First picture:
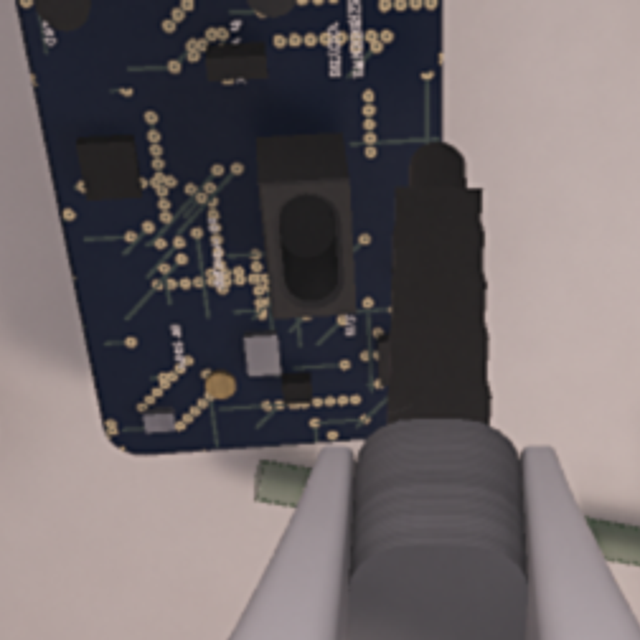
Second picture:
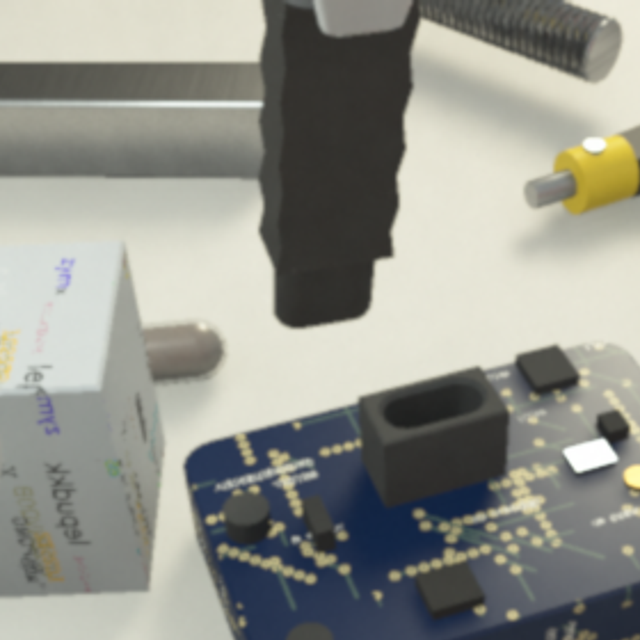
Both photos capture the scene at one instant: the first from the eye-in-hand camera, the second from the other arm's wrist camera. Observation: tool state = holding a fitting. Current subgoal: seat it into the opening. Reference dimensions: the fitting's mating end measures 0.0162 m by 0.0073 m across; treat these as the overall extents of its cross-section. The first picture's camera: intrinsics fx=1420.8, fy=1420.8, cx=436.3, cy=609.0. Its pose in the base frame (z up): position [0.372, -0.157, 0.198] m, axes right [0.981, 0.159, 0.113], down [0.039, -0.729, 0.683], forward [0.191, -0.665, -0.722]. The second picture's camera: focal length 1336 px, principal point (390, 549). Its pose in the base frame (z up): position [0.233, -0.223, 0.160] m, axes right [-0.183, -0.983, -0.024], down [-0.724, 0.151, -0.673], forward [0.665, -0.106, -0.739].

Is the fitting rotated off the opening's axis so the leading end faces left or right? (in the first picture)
Right

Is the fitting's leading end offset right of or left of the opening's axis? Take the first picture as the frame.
Right

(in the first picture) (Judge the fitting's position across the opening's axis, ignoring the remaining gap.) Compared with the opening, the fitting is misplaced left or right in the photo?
Right

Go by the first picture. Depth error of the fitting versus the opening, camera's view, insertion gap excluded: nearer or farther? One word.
nearer

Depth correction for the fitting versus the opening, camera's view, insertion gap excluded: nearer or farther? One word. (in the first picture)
farther

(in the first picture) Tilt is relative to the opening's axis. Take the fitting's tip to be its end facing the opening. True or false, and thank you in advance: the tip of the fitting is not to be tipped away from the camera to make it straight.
False

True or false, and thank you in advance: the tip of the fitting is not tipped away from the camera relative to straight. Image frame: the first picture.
True
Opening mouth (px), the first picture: (309, 252)
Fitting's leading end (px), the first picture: (436, 195)
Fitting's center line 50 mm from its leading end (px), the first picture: (437, 449)
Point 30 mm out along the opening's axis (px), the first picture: (320, 372)
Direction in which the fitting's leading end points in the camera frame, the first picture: [0.00, -0.74, 0.67]
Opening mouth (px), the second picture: (433, 402)
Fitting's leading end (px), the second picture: (322, 310)
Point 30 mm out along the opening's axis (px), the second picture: (433, 244)
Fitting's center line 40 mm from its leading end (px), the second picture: (334, 90)
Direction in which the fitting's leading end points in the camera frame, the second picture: [-0.08, 0.61, 0.79]
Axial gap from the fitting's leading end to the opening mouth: 9.7 mm
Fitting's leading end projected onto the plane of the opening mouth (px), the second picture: (325, 357)
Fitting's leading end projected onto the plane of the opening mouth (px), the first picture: (428, 161)

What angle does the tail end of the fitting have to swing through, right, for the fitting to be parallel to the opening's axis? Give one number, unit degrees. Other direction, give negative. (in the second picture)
-6
